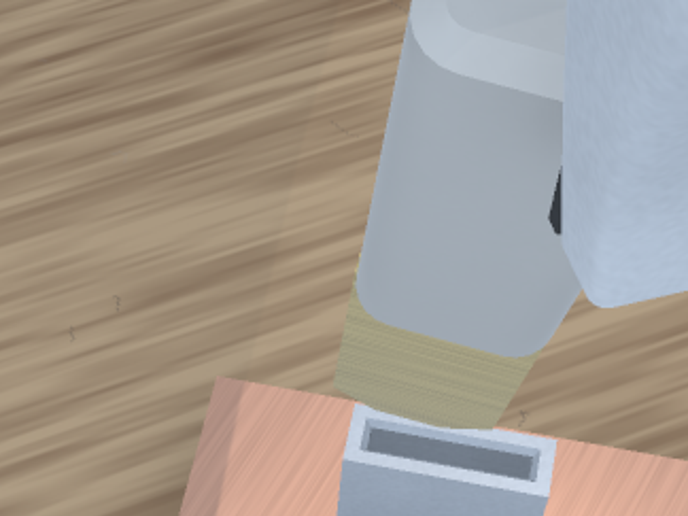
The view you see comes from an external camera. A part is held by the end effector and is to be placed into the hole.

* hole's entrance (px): (450, 449)
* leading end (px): (408, 415)
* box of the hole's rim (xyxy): [366, 423, 533, 475]
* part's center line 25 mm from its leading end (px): (428, 364)
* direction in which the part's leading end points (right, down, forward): [0.01, 0.17, 0.98]
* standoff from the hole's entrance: 0.0093 m
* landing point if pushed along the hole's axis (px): (401, 455)
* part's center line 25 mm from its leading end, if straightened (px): (428, 290)
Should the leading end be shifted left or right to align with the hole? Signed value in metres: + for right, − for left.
0.0060
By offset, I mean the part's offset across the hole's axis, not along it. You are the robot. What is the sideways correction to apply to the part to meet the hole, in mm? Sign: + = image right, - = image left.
+6.0 mm
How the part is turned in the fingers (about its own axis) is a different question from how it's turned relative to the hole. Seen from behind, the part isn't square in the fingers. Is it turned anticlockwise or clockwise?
clockwise
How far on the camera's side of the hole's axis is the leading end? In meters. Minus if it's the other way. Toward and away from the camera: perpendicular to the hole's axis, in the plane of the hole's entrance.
0.0022
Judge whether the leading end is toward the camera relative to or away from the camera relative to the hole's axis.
toward
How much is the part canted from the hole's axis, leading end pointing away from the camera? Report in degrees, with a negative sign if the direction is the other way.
21
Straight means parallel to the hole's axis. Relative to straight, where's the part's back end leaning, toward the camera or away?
It's leaning toward the camera.
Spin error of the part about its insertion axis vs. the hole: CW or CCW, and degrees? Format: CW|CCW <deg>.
CW 4
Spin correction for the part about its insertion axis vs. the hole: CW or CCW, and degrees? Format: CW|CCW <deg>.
CCW 4
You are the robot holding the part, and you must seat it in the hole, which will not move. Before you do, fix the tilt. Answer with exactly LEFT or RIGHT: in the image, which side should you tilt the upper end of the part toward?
LEFT
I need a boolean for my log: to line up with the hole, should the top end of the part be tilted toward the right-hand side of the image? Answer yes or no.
no
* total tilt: 21°
